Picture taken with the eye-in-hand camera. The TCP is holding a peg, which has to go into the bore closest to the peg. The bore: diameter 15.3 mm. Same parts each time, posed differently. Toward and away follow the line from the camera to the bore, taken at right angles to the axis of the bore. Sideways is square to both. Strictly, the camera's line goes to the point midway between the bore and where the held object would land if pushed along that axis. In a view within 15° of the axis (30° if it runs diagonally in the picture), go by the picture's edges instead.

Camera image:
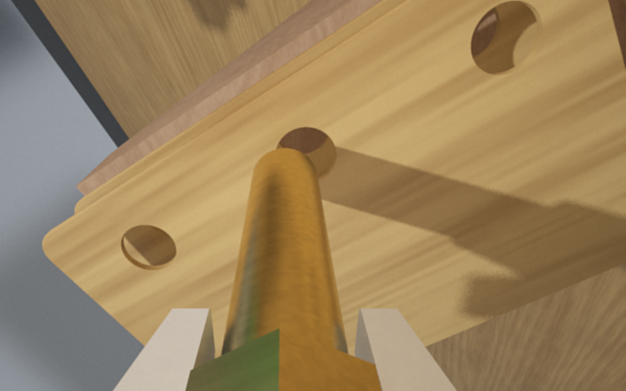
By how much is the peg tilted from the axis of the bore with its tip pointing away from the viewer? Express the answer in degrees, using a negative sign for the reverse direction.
0

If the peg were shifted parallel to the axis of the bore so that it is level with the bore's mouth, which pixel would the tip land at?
(284, 161)

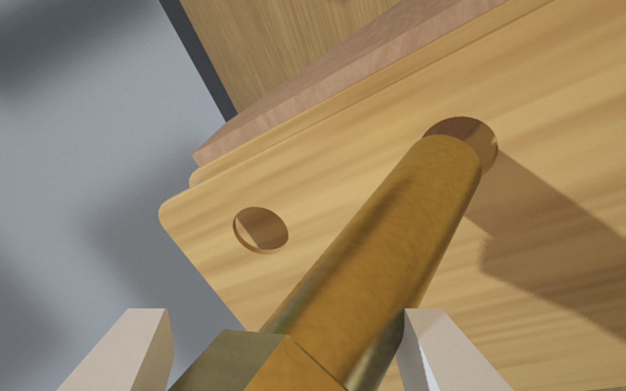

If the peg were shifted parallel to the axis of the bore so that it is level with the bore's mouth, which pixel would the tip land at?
(440, 161)

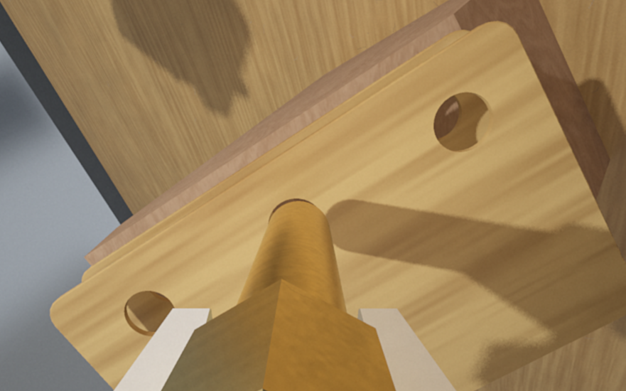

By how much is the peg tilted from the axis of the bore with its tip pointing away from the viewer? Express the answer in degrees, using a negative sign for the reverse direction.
+7

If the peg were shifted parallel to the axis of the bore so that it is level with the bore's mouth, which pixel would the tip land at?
(297, 211)

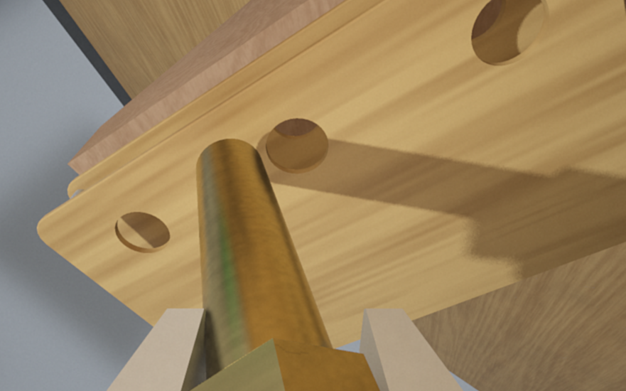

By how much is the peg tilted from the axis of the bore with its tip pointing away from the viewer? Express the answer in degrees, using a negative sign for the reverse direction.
+5

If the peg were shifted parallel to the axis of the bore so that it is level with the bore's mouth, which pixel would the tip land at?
(235, 146)

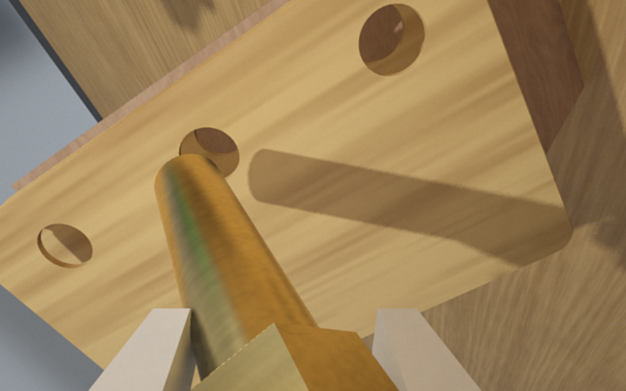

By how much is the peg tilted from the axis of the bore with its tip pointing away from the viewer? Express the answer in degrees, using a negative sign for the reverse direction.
+11

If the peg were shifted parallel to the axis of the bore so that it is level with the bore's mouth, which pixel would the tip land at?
(202, 159)

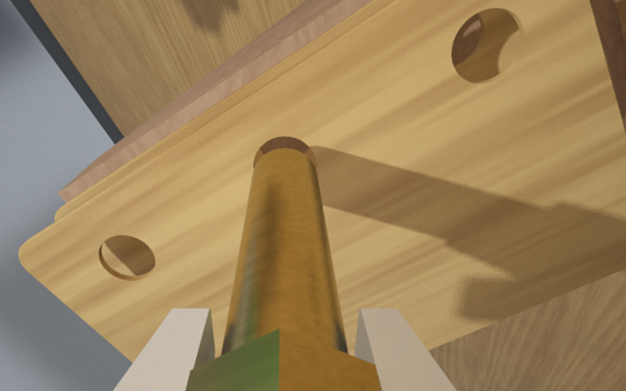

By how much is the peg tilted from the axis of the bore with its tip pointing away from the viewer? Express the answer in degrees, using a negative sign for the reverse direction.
0

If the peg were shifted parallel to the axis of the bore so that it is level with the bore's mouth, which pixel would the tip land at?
(284, 166)

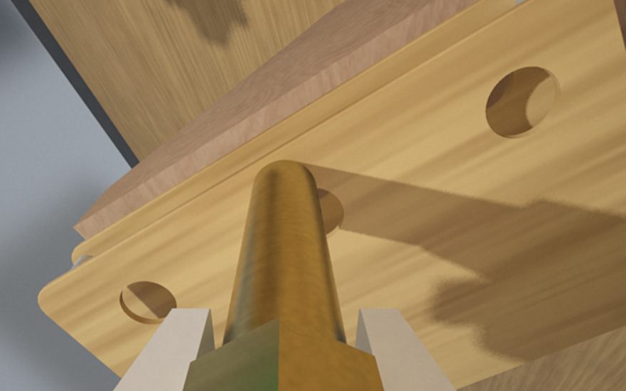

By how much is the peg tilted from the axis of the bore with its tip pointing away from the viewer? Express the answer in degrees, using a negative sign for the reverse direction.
+4

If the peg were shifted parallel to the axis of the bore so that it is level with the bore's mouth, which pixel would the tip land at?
(284, 189)

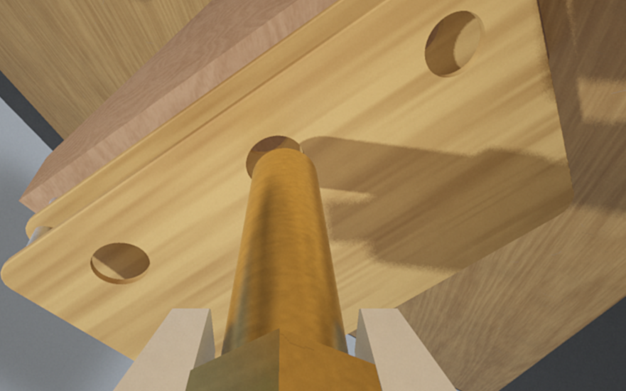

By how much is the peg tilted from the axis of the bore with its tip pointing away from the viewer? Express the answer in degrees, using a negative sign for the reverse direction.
+9

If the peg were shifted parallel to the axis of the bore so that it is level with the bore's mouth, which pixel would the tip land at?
(275, 154)
